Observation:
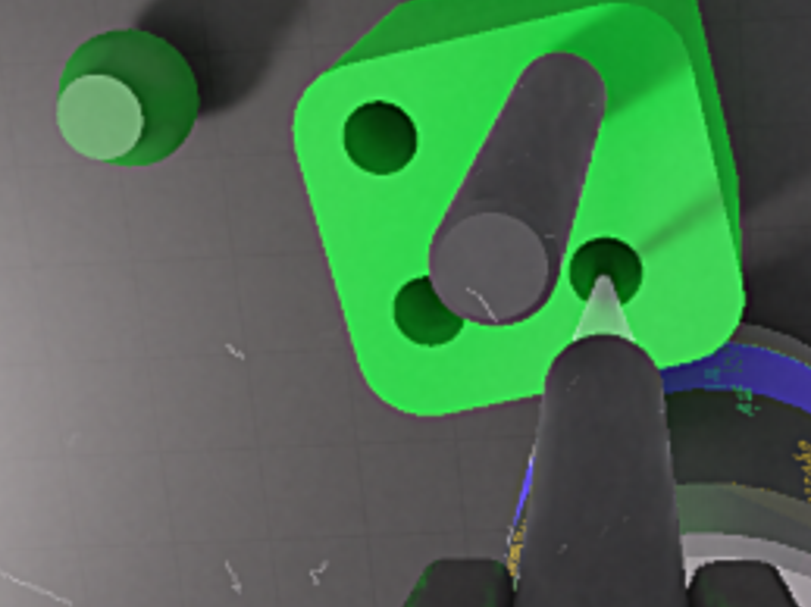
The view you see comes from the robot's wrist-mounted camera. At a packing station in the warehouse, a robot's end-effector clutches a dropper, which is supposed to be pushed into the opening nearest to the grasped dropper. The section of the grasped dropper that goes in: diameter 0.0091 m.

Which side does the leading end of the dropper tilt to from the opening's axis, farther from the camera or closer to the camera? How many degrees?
6° farther

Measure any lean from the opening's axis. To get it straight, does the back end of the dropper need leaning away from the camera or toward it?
Away from the camera

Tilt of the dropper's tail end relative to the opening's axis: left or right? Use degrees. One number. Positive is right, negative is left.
2

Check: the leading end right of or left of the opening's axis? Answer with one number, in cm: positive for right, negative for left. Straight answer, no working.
0.00

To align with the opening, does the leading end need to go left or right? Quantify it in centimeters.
0.00 cm
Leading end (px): (603, 283)
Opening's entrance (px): (605, 272)
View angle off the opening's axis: 17°
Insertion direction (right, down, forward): [0.06, -0.28, 0.96]
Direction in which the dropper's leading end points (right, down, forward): [0.01, -0.19, 0.98]
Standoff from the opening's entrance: 0.45 cm
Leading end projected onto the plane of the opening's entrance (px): (605, 272)
